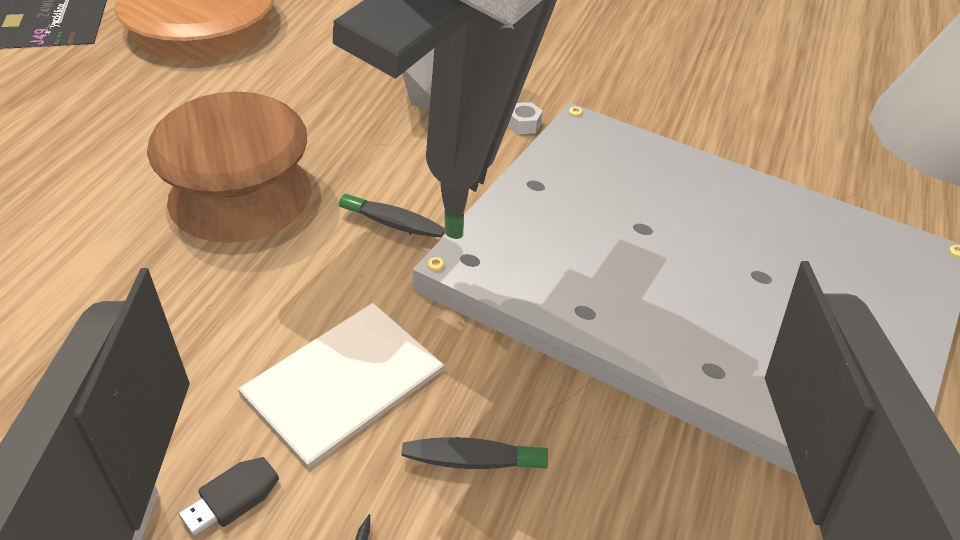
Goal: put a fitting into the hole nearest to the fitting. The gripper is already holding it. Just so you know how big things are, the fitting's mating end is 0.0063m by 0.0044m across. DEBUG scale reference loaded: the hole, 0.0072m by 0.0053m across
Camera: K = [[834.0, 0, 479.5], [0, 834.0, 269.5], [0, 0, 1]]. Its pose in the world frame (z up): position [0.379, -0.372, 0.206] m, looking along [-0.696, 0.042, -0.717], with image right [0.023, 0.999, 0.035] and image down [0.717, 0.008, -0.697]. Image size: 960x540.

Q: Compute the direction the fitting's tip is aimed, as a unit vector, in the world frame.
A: [0.00, 0.00, -1.00]
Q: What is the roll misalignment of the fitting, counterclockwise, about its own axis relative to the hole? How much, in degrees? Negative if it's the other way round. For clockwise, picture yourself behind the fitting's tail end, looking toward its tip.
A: 5
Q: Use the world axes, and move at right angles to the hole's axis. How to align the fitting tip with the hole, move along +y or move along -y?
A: +y
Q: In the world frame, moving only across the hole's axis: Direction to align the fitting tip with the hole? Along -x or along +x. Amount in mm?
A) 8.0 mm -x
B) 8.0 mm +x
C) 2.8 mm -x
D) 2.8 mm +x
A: A
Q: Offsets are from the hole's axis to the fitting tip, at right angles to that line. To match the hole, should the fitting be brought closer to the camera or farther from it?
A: Farther
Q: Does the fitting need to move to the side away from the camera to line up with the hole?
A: Yes
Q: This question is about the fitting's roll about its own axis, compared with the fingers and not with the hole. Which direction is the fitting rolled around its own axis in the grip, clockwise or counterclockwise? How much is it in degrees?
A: Counterclockwise, 5 degrees
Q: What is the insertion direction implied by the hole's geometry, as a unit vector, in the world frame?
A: [0.00, 0.00, -1.00]
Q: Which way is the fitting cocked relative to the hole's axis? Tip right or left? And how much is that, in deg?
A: 0 degrees
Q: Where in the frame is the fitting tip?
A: (453, 233)
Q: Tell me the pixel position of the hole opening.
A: (470, 260)
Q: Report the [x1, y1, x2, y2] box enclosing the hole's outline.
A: [460, 254, 480, 266]
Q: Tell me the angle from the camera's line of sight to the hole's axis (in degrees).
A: 45 degrees
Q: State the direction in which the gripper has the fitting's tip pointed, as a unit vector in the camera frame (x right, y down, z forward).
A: [-0.04, 0.70, 0.72]
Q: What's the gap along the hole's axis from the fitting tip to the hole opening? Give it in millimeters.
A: 19.6 mm
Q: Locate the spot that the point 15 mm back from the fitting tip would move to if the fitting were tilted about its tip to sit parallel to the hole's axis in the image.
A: (454, 196)
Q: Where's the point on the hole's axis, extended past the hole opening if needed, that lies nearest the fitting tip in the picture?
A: (471, 216)
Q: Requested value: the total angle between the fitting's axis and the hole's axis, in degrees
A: 0 degrees
